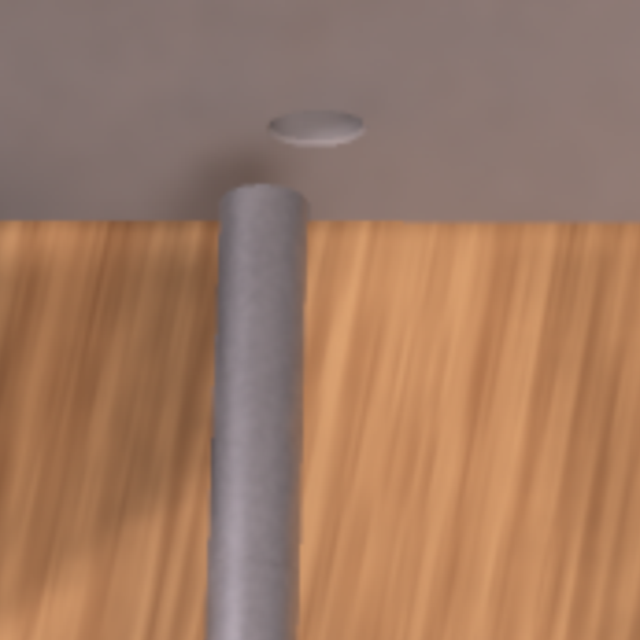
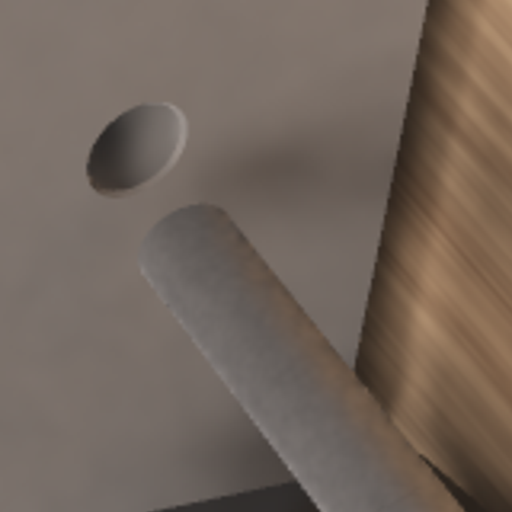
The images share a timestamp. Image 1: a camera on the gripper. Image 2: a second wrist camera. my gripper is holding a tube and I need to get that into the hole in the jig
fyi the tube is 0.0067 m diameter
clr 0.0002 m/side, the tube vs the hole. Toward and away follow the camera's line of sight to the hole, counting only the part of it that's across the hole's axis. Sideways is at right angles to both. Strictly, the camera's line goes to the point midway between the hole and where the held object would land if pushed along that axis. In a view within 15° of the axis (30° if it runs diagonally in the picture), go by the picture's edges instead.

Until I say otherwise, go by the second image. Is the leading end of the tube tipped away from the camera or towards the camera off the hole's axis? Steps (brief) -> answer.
If it were straight, the tube would be seen about 52° from end-on
It's seen about 49° from end-on
Its tail end leans 52 - 49 = 3° towards the camera, so its leading end points away from the camera
So: away

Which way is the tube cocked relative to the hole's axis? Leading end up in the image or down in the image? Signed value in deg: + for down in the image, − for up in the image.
-7

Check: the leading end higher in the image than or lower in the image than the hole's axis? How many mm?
2.4 mm lower

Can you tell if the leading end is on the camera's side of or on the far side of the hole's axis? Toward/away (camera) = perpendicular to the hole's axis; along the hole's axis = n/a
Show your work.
The second image: leading end at [185, 243], hole at [137, 150]
The first image: leading end at [264, 204], hole at [316, 128]
Let g be the gap along the axis, d the offset away from the second image's camera, and s the offset downward in the second image
s ≈ 2.4 mm
In the second image it looks 6.5 mm out along the axis: 0.76 g + 0.64 d - 0.01 s = 6.5
In the first image it looks -4.0 mm across the axis (right is positive): -0.8 d - 0.6 s = -4.0
Solving: g = 5.9 mm, d = 3.2 mm
So: far side
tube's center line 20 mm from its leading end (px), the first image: [256, 453]
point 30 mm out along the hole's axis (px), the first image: [315, 516]
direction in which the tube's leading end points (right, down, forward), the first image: [0.04, -0.97, 0.24]
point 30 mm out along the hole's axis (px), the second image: [419, 407]
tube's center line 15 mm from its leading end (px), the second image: [294, 384]
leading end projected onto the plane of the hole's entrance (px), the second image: [134, 196]
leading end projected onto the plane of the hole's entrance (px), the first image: [264, 129]
